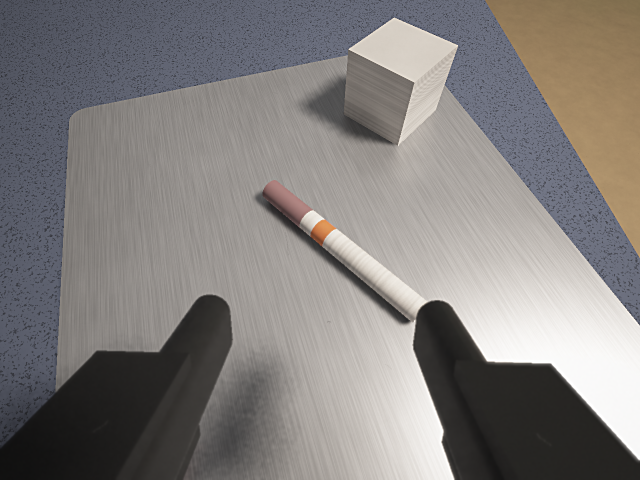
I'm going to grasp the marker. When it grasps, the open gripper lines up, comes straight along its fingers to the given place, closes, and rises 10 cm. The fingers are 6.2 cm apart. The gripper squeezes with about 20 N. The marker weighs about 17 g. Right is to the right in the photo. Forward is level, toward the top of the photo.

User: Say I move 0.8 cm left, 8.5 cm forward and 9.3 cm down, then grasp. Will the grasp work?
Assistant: No.
